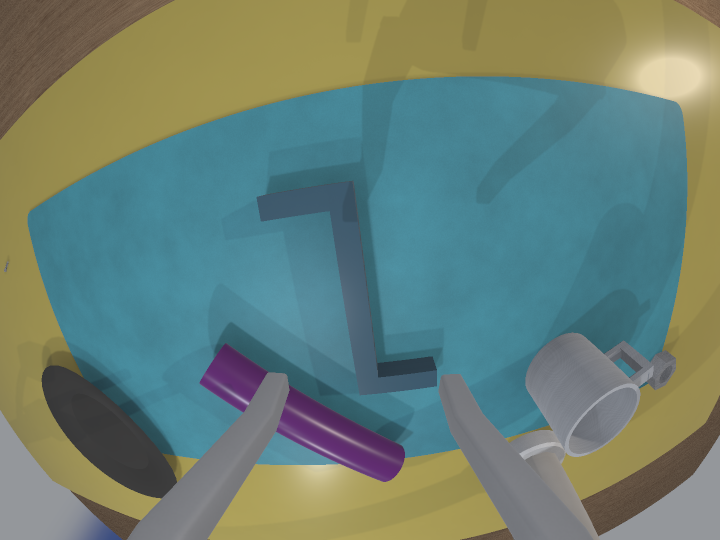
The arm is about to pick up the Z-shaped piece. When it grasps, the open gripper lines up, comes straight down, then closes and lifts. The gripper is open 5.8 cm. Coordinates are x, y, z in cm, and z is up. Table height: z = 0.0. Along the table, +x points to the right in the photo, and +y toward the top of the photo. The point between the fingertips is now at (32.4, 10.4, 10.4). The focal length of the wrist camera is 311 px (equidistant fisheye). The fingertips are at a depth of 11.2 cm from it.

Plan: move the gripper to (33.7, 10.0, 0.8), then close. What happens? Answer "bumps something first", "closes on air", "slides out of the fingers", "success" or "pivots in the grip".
success

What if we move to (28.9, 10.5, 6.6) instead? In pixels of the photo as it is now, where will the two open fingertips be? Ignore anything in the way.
(239, 330) and (353, 334)

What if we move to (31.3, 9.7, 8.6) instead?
(274, 369) and (404, 372)
